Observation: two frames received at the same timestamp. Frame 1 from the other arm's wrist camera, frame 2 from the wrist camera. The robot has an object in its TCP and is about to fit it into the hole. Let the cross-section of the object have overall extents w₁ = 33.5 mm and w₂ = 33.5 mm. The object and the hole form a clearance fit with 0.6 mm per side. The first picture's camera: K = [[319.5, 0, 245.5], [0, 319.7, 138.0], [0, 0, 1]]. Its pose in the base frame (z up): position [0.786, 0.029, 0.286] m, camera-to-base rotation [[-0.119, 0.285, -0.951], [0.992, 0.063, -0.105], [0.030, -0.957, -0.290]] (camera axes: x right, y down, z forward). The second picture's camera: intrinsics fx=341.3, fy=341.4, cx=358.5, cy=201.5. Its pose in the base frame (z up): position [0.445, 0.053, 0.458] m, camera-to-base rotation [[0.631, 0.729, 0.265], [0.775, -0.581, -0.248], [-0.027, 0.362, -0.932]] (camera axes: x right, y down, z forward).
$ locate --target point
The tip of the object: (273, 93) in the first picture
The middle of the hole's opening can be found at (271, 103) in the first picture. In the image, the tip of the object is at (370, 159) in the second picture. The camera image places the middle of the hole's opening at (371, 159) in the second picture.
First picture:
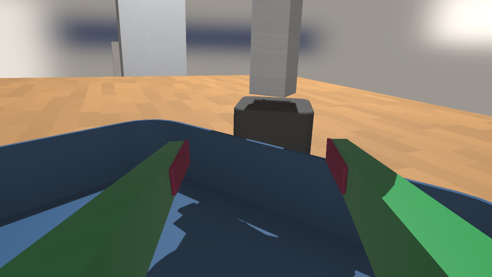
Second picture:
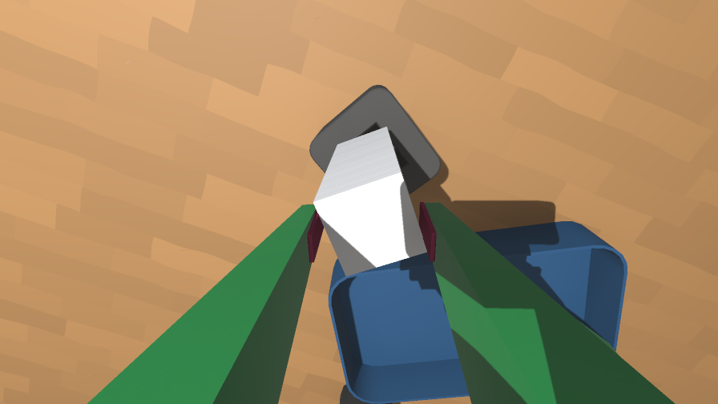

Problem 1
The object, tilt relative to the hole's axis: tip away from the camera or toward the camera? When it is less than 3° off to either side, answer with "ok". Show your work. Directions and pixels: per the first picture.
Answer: If it were straight, the object would be seen about 81° from end-on
It's seen about 81° from end-on
Its back end leans 81 - 81 = 0°
=> ok
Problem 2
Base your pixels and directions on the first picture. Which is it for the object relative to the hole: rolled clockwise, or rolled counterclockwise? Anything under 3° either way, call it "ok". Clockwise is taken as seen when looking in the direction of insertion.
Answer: Clockwise
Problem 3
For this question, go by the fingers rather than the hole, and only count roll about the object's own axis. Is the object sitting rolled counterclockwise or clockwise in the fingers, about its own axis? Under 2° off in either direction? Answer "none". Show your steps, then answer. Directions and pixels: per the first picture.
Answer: Across its tip, its midline runs from (256, 91) to (290, 95)
Square in the fingers, that would run from (259, 91) to (287, 95)
So it's rolled about 19° counterclockwise
=> Counterclockwise
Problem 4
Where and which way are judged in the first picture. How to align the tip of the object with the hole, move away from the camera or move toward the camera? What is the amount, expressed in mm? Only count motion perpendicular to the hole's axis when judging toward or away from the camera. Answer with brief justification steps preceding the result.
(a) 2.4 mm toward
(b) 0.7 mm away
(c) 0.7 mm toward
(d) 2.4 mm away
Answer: The first picture: tip at (273, 93), hole at (271, 103)
The second picture: tip at (370, 159), hole at (371, 159)
Let g be the gap along the axis, d the offset away from the first picture's camera, and s the offset to the right in the first picture
s ≈ 0.8 mm
In the first picture it looks 9.1 mm out along the axis: 0.98 g + 0.18 d = 9.1
In the second picture it looks -0.1 mm out along the axis: 0.25 g - 0.76 d - 0.6 s = -0.1
Solving: g = 8.8 mm, d = 2.4 mm
=> a
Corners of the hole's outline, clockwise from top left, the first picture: (254, 99), (290, 100), (290, 107), (251, 105)
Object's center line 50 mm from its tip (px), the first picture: (276, 36)
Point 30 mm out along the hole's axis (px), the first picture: (273, 70)
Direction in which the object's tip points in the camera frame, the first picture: [-0.03, 0.96, 0.29]
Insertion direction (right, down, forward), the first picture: [-0.03, 0.96, 0.29]
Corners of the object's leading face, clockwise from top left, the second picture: (337, 144), (386, 126), (402, 174), (355, 190)
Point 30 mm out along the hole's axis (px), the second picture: (372, 172)
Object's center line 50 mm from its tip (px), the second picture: (371, 183)
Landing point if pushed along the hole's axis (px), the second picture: (370, 156)
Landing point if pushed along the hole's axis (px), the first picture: (272, 102)
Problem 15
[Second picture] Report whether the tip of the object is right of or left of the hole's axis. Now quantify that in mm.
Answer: Left, 0.9 mm
